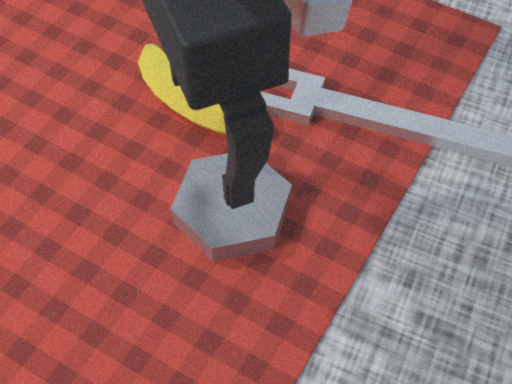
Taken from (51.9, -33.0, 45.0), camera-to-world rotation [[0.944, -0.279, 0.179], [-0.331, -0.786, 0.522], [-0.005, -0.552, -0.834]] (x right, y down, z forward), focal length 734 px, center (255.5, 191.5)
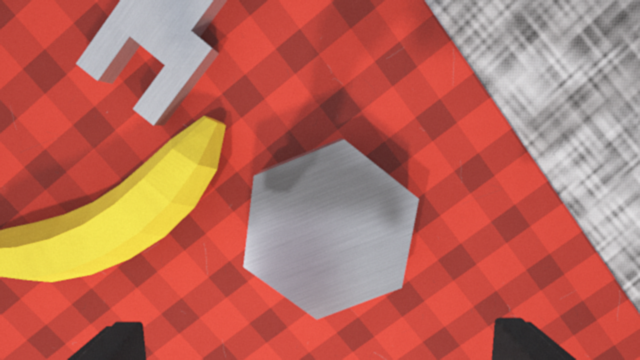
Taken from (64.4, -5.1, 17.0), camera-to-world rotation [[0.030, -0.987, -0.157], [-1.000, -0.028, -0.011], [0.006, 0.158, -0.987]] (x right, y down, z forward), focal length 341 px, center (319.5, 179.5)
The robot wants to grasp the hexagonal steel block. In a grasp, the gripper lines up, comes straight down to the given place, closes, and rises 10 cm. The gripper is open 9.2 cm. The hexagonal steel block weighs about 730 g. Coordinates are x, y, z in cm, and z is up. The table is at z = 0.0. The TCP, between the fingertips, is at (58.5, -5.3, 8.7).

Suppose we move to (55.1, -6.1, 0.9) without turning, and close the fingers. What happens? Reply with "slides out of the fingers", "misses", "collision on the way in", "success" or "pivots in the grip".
slides out of the fingers
